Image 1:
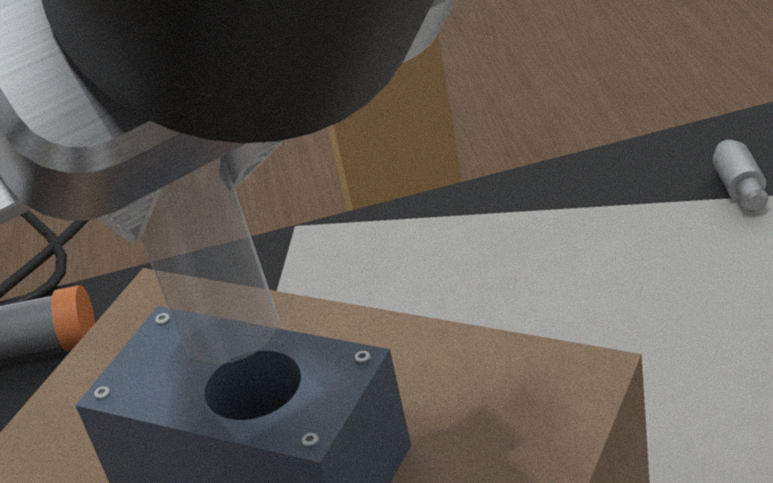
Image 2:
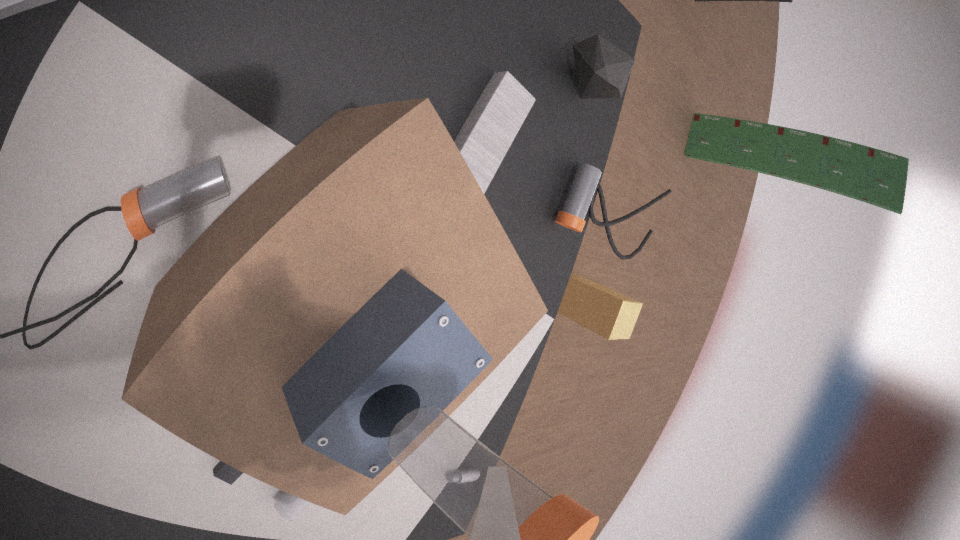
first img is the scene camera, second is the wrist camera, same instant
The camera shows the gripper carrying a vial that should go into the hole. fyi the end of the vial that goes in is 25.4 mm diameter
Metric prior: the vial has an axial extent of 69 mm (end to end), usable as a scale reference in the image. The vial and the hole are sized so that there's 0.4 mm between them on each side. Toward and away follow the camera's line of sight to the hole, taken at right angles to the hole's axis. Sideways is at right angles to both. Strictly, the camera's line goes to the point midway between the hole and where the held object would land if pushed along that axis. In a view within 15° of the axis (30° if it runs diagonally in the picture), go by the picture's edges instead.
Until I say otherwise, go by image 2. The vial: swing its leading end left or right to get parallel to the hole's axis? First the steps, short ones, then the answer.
Leading end at (416, 433)
50 mm back along its center line: (515, 521)
If it were straight, that would be at (501, 532)
The difference has a component of 17.3 px right
At about 3.4 px/mm, that's 17.3 / 3.4 = 5.1 mm
Its rear end leans asin(5.1 / 50) = 6° that way, so its leading end points left
Final answer: right
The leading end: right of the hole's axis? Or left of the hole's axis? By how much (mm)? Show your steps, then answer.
Leading end at (416, 433), hole at (390, 412)
Gap along the axis ≈ 15.6 mm
Pushed straight in, it lands at (397, 409)
Its miss has a component of 7.2 px right
Scale that way ≈ 2.52 px/mm
Offset = 7.2 / 2.52 = 2.9 mm
Final answer: 2.9 mm right
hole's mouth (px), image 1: (252, 384)
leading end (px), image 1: (233, 335)
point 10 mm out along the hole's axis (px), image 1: (244, 356)
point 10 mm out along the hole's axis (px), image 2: (402, 427)
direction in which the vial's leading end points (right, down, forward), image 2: [-0.66, -0.28, 0.70]
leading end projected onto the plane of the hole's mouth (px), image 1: (246, 379)
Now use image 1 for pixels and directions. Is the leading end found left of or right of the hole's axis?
left
